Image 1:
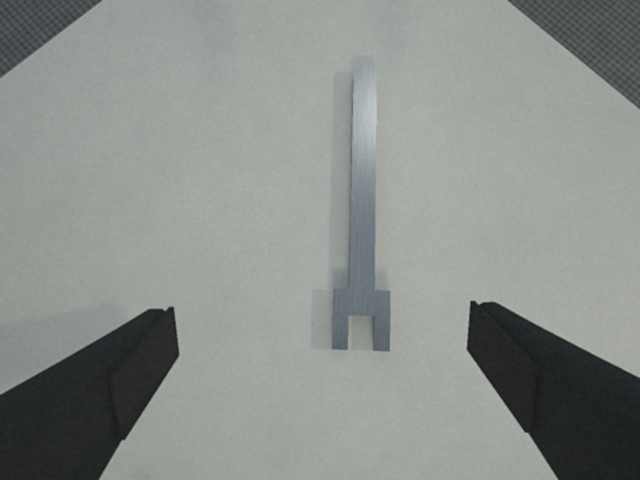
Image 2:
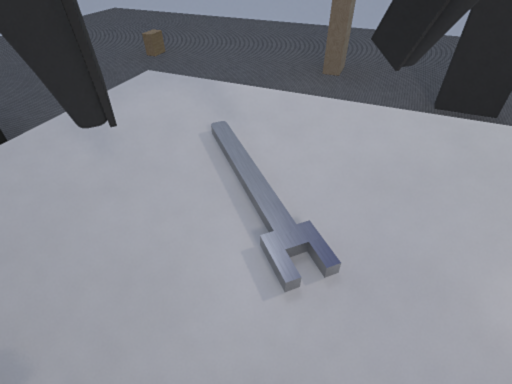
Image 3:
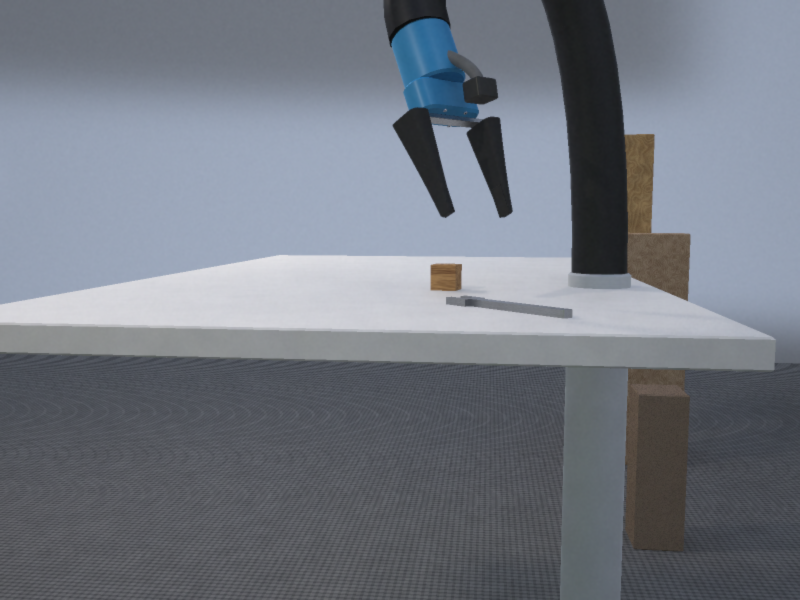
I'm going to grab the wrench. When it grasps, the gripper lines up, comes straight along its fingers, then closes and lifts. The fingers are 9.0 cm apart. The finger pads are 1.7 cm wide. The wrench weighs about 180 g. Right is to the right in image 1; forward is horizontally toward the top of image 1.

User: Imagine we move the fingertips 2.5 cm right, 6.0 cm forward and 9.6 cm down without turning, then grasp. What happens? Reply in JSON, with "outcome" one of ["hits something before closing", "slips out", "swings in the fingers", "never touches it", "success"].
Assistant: {"outcome": "success"}

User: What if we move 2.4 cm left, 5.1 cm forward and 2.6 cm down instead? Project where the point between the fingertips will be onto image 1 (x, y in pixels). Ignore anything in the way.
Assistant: (261, 194)

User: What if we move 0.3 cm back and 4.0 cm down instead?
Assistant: (322, 333)

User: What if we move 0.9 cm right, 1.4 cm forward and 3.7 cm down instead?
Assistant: (344, 290)

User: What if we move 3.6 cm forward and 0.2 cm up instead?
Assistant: (322, 214)

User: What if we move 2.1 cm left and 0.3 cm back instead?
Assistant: (253, 337)

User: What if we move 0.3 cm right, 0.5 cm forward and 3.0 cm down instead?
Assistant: (330, 312)

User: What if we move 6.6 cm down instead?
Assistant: (322, 324)

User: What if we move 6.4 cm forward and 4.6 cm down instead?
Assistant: (322, 181)
